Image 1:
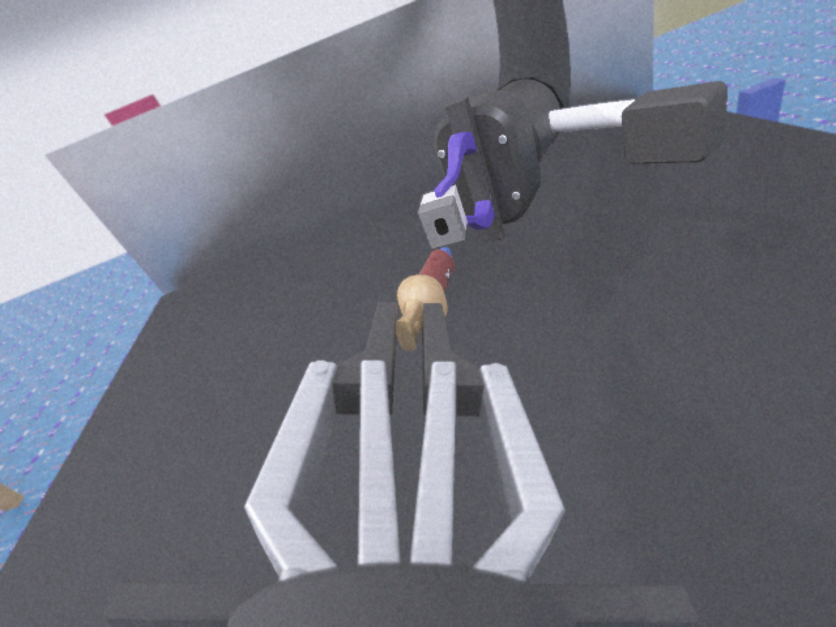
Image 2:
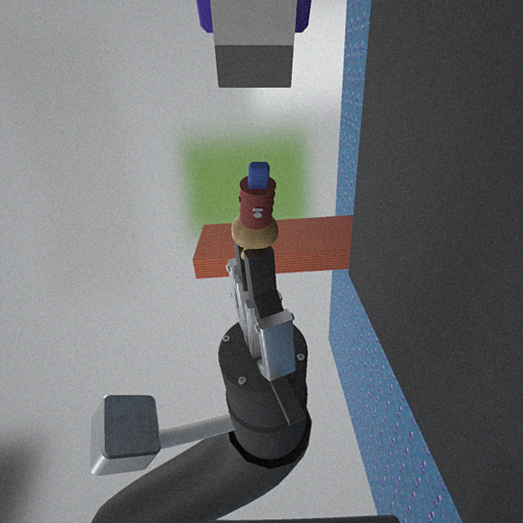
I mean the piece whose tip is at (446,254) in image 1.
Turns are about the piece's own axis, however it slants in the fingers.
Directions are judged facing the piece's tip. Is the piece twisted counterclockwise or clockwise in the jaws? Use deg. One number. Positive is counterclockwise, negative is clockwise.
-17
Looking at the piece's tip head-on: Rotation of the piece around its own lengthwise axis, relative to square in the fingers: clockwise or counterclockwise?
clockwise
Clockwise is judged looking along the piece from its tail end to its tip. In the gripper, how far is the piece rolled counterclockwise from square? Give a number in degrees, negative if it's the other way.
17
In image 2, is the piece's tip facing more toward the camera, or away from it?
toward
